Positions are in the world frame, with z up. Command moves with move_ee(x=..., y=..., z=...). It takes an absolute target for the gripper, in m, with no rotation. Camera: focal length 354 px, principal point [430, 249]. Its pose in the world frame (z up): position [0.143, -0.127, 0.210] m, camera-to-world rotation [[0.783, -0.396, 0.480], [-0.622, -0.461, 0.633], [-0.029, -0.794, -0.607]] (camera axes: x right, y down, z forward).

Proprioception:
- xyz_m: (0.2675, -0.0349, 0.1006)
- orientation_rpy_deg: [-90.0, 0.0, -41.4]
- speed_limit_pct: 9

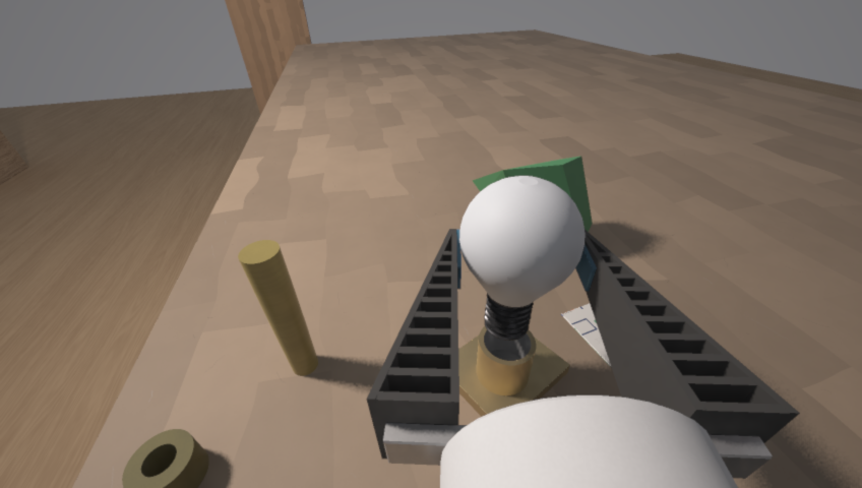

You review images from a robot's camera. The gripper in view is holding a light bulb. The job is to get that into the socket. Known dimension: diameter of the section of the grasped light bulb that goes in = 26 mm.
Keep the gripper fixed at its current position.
move_ee(x=0.2675, y=-0.0349, z=0.1006)
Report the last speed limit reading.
9%
